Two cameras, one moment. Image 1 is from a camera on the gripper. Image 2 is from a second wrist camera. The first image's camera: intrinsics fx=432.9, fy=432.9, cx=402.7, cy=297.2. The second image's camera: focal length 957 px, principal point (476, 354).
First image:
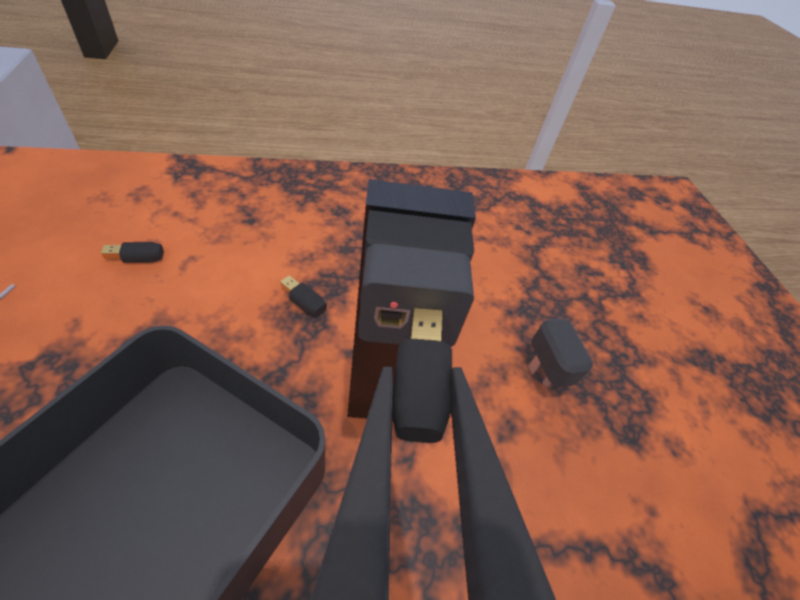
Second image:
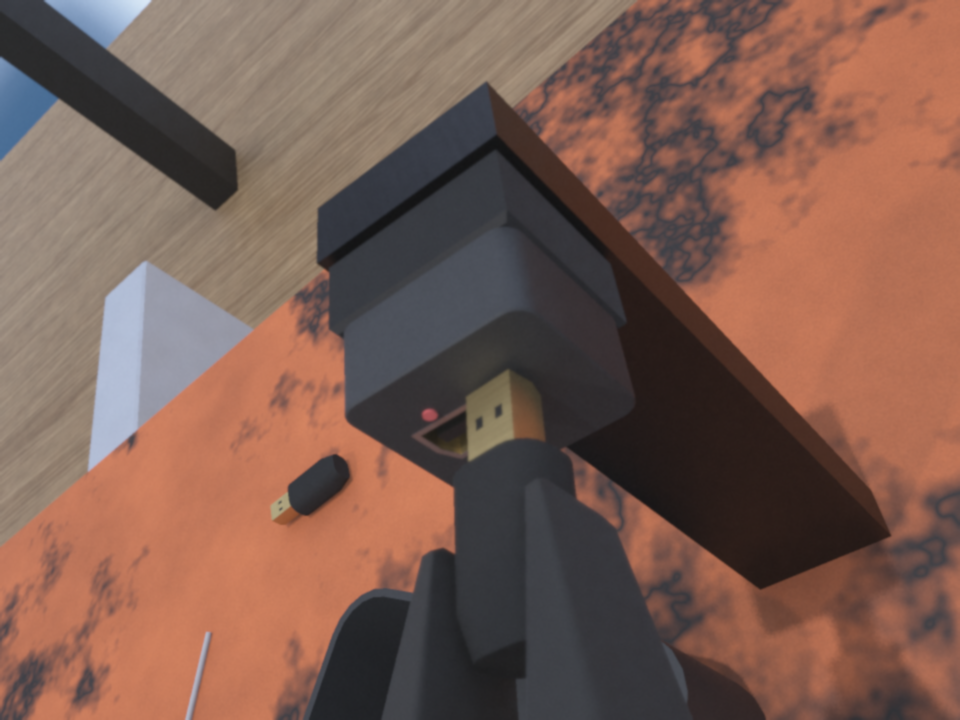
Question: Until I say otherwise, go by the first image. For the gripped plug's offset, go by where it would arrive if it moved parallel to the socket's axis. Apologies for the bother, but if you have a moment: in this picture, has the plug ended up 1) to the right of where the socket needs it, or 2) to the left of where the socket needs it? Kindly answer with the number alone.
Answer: 1
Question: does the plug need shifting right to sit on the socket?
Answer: no
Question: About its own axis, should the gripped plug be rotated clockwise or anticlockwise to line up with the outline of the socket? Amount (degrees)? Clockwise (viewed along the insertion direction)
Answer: 8° clockwise
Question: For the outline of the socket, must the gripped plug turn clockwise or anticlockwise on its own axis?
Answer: Clockwise
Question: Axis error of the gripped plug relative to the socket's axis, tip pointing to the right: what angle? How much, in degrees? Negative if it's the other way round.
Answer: 4
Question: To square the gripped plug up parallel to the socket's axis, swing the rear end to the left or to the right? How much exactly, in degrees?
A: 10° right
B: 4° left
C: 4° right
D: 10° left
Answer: C
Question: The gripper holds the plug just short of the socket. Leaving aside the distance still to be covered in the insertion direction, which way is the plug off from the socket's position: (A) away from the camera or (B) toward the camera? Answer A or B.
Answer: B
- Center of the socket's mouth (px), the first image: (391, 318)
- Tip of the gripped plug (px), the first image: (427, 316)
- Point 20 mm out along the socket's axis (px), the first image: (388, 377)
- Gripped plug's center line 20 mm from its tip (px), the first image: (423, 375)
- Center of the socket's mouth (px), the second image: (460, 434)
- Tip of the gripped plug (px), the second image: (506, 392)
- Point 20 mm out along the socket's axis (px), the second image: (474, 560)
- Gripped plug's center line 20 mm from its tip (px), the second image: (516, 525)
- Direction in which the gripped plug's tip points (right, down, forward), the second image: [-0.04, -0.78, 0.63]
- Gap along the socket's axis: 0.5 mm
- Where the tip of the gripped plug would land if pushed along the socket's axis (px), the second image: (506, 389)
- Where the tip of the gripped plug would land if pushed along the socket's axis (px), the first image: (427, 315)
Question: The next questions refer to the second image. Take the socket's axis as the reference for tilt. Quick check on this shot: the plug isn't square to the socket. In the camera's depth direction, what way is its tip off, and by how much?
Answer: Toward the camera, 2°
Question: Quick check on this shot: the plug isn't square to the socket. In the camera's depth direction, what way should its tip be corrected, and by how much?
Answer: Away from the camera, 2°
